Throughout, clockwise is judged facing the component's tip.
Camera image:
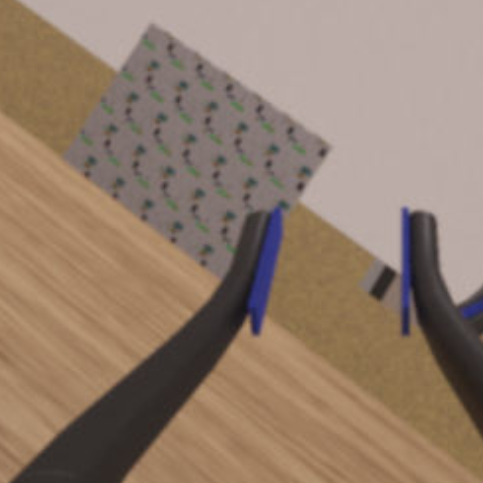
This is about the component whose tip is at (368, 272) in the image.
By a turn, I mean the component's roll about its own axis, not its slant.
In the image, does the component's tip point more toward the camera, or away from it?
toward
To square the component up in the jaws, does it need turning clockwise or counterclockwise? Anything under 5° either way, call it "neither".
neither
